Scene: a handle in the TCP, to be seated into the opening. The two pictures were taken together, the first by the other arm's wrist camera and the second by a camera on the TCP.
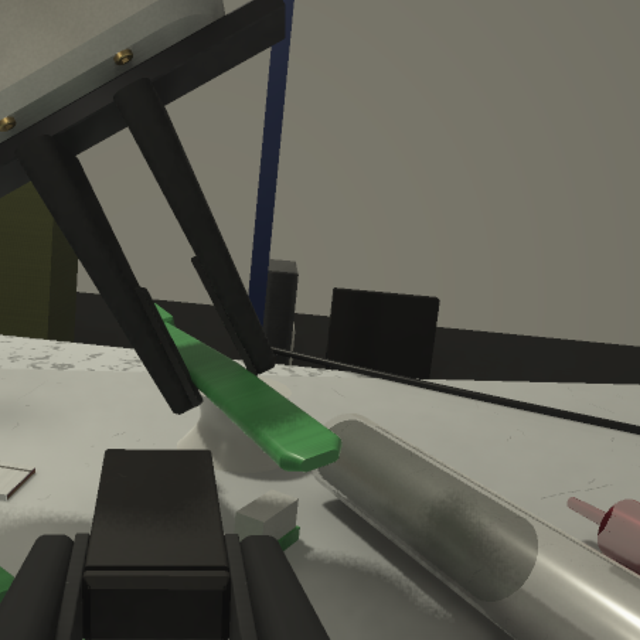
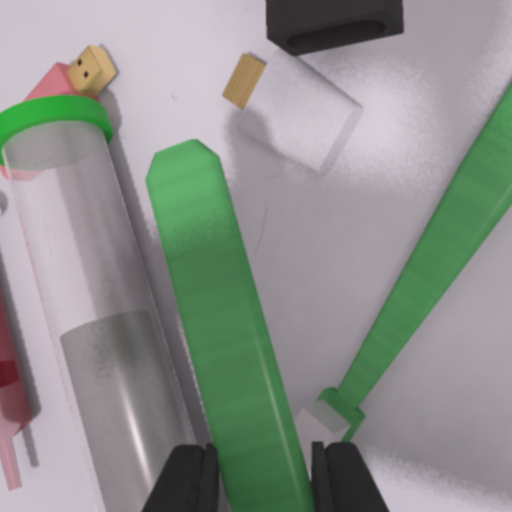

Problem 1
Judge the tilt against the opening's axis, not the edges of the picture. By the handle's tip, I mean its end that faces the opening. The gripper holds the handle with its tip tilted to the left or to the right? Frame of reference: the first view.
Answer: The tip is tilted to the right.
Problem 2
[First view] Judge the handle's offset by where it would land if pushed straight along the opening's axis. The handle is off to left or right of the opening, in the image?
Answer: Right
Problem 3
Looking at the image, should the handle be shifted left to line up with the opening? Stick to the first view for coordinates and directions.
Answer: Yes
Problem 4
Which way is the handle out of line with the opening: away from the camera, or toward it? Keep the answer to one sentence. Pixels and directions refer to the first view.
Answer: It is out of line away from the camera.
